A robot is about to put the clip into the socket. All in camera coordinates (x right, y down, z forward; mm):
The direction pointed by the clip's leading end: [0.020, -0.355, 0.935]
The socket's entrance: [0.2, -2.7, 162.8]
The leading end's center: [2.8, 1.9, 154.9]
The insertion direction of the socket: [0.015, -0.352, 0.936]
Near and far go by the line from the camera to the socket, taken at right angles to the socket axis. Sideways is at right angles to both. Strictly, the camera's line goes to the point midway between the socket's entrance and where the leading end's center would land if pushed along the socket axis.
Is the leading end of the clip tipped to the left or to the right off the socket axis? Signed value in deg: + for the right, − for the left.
0
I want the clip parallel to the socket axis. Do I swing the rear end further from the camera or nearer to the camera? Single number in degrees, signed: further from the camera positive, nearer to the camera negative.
0
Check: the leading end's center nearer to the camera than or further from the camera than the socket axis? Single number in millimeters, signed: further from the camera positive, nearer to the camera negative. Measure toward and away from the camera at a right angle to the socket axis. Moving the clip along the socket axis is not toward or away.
+2
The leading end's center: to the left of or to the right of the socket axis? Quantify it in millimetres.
3 mm right
